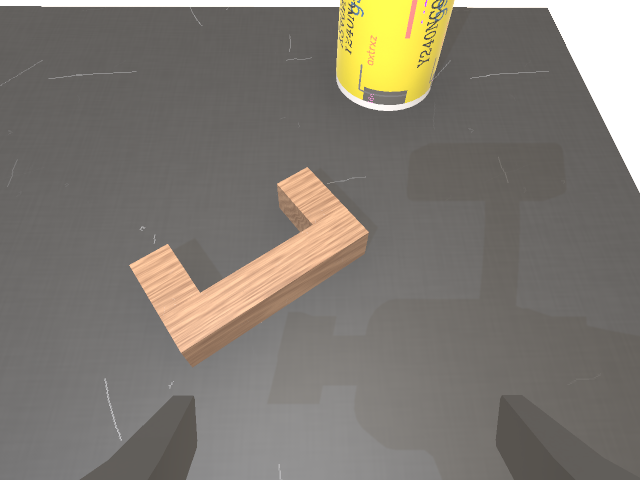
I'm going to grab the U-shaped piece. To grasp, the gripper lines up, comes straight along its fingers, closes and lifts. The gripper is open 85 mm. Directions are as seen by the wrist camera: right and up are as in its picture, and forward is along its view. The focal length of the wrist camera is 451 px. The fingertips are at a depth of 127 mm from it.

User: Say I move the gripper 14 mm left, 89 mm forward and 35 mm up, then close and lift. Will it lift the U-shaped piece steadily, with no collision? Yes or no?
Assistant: No

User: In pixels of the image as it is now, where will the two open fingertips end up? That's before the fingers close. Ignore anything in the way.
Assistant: (217, 271) and (395, 272)

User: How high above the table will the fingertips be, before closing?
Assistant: 13 mm
